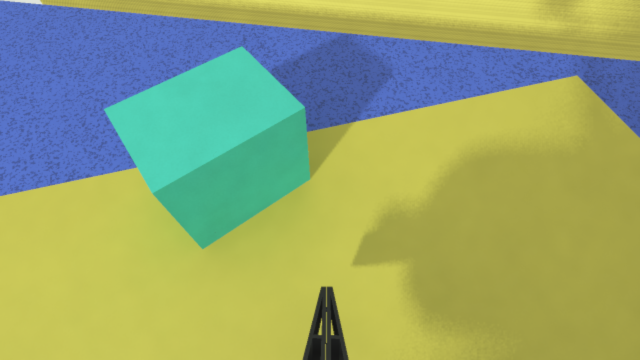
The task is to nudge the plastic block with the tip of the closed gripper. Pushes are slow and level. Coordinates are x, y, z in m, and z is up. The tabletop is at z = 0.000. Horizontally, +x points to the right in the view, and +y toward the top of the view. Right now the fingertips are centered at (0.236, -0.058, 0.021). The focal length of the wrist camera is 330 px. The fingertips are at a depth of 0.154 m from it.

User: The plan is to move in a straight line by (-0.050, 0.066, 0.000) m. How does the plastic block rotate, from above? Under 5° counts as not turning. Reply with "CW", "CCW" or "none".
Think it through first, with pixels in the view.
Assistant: The push goes from (326, 296) to (238, 177).
In the view, it goes mostly up.
The center of mass is at (222, 149). Projected to the push's height, it's at (227, 161).
The push's line passes through the center of mass.
Pushing up, through the center of mass, slides it with almost no turn.
Answer: none
